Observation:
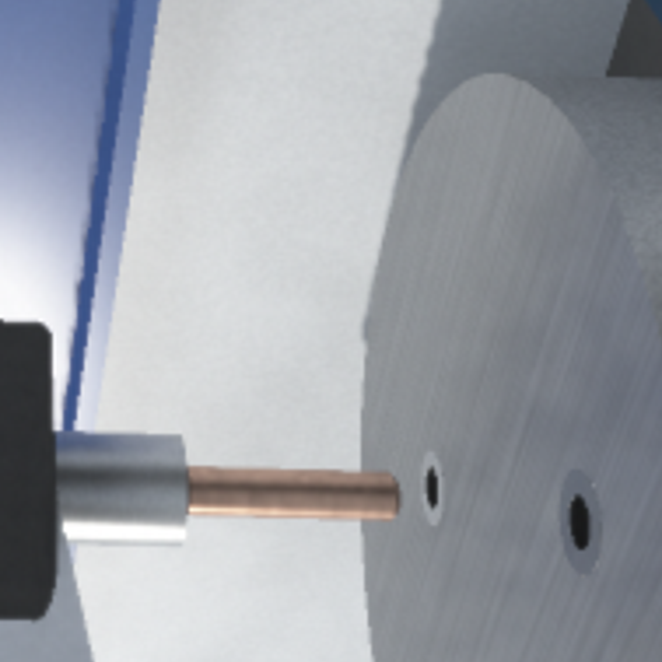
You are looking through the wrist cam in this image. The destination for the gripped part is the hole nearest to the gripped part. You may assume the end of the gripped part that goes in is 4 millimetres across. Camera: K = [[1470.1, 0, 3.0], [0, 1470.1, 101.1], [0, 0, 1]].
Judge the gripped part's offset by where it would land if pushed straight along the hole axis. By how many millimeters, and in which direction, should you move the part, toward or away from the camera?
1.7 mm away from the camera

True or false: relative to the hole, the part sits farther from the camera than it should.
False

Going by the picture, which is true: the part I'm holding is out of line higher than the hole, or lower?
higher

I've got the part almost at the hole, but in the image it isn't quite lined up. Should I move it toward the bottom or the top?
bottom
